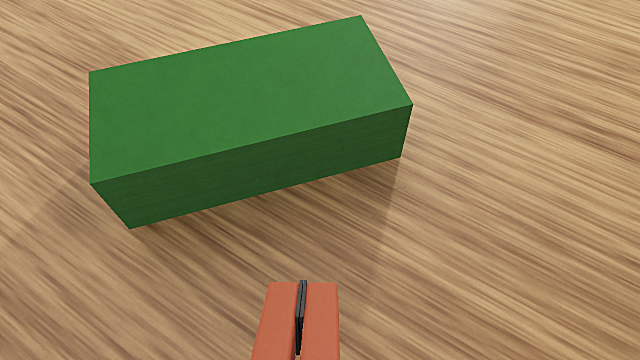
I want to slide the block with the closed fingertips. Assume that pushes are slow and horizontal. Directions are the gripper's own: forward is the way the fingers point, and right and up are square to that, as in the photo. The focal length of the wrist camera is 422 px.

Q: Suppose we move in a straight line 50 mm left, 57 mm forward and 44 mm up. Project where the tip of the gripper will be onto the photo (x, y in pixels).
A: [190, 123]

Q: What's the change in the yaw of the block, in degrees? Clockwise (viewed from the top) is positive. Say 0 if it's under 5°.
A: 21
